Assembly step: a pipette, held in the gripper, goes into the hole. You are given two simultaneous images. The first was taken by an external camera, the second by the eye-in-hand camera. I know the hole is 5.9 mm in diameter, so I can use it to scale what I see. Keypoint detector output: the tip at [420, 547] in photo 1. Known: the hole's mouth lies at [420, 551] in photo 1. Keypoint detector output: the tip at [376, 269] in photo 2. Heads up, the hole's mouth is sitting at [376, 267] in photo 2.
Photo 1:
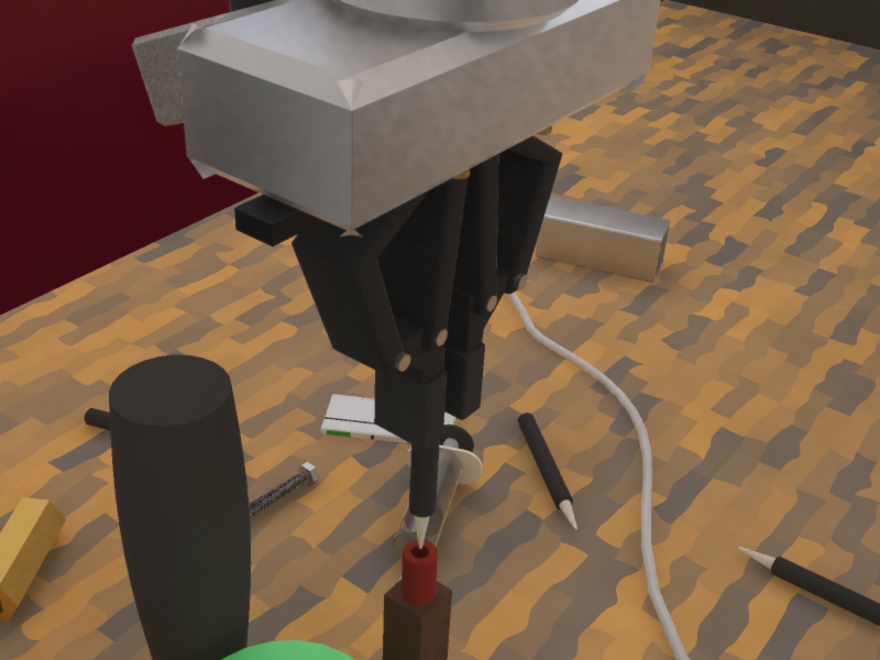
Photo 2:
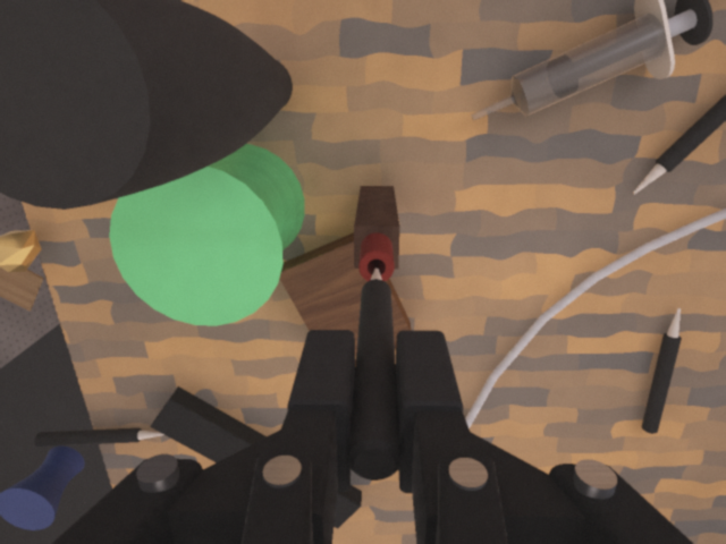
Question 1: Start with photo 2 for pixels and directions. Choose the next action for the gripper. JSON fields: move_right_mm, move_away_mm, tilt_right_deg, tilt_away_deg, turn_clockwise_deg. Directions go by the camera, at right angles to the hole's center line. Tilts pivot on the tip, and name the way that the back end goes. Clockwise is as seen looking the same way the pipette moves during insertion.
{"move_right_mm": 0.0, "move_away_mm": 0.0, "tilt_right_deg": 0, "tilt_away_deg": 0, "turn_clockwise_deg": 0}
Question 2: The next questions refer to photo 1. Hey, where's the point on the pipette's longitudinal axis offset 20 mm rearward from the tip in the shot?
[422, 499]
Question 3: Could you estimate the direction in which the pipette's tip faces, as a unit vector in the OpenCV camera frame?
[-0.04, 0.83, 0.55]
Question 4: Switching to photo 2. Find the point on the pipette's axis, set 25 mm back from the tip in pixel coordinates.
[376, 306]
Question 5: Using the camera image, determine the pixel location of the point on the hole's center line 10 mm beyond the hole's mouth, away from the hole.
[376, 280]
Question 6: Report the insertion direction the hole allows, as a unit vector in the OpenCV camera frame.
[0.02, -0.38, 0.93]
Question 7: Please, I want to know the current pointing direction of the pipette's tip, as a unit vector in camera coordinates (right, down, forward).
[0.02, -0.38, 0.93]
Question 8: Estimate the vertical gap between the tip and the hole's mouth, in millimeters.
2 mm
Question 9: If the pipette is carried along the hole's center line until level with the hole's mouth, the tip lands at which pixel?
[376, 267]
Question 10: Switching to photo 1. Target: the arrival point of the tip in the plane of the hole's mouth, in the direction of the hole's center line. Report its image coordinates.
[420, 551]
